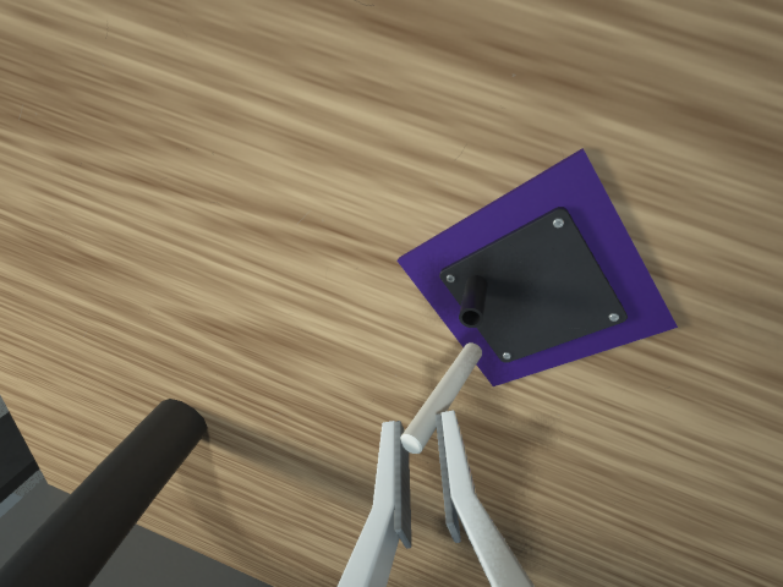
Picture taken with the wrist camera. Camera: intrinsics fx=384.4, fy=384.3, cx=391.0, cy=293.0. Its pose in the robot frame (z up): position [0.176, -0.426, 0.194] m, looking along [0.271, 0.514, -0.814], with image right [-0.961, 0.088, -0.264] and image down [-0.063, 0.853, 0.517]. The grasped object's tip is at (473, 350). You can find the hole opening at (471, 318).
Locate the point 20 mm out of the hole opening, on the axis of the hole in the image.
(466, 345)
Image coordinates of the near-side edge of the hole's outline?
(472, 310)
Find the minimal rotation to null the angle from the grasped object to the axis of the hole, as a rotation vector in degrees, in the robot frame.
[-4, -15, 0]
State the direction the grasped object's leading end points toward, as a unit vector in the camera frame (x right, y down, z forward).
[0.51, -0.42, 0.75]
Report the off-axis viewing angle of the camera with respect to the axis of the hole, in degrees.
35
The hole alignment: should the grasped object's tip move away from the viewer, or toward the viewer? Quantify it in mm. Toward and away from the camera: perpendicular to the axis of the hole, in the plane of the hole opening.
0.9 mm away
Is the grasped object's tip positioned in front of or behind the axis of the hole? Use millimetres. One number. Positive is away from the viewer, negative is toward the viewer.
-0.9
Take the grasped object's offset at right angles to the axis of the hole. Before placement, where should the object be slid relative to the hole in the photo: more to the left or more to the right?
It should be slid more to the left.
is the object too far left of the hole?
no
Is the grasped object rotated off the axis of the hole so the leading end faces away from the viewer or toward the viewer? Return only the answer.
Away
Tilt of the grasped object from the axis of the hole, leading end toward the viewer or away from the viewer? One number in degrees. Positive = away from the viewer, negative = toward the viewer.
3
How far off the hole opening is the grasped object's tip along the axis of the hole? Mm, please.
23.2 mm
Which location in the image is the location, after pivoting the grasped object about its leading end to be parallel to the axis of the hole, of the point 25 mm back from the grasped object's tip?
(467, 395)
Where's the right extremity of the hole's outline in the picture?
(480, 319)
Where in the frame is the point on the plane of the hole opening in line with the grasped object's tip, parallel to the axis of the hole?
(478, 317)
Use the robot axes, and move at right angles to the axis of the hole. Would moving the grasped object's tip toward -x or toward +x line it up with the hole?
+x
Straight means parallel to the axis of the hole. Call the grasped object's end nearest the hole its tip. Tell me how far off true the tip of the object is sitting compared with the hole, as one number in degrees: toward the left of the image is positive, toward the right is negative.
-16°
